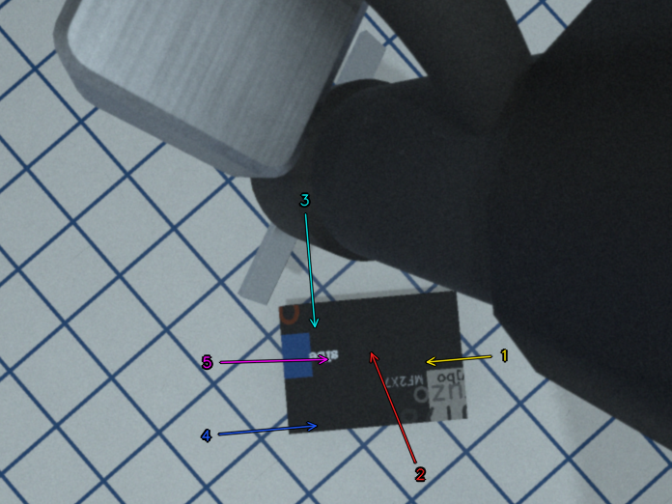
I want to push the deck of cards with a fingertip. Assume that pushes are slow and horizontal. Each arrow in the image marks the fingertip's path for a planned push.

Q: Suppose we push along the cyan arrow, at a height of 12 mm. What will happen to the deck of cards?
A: It slides, and turns counterclockwise by about 20° (seen from above).
